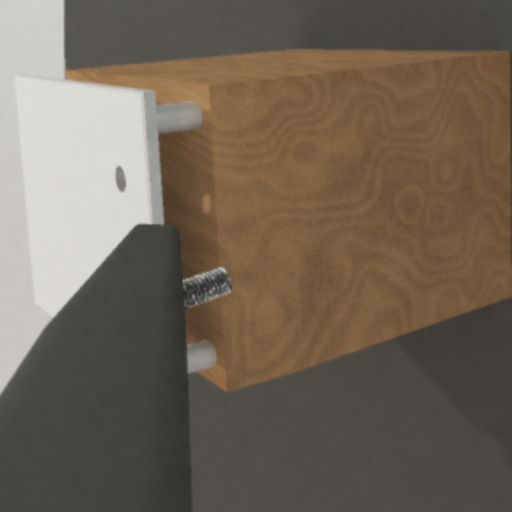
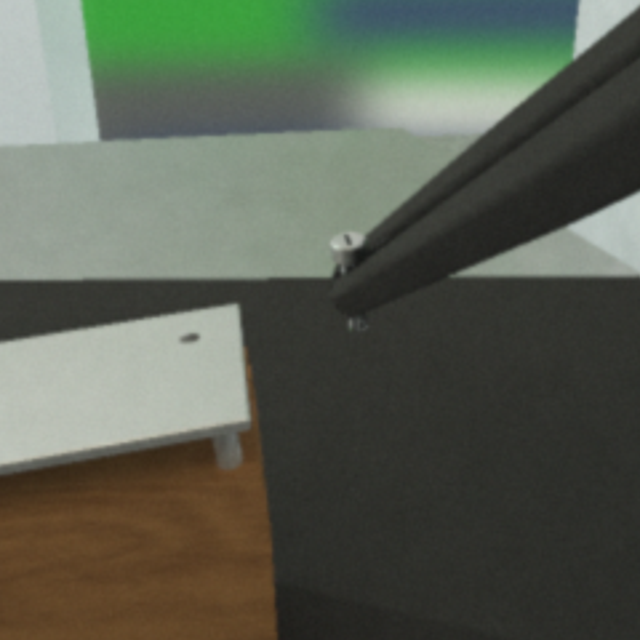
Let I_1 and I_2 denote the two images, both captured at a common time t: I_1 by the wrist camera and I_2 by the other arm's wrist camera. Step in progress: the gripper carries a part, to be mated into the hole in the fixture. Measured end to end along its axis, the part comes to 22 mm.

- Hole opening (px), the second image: (189,338)
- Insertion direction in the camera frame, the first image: [0.86, -0.12, 0.49]
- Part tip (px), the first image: (225,279)
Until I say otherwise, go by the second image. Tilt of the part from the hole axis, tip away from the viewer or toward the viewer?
Away
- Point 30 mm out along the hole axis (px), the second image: (163,214)
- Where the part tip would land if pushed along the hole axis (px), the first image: (227,279)
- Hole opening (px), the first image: (120,179)
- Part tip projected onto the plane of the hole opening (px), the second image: (358,327)
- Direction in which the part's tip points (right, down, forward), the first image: [0.86, -0.25, 0.44]
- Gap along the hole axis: 0.4 mm
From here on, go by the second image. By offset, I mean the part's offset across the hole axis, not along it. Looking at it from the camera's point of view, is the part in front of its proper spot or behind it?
front
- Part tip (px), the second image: (358,326)
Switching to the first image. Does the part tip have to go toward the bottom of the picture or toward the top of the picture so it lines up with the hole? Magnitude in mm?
18.8 mm up
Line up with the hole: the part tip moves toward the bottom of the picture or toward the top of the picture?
Up
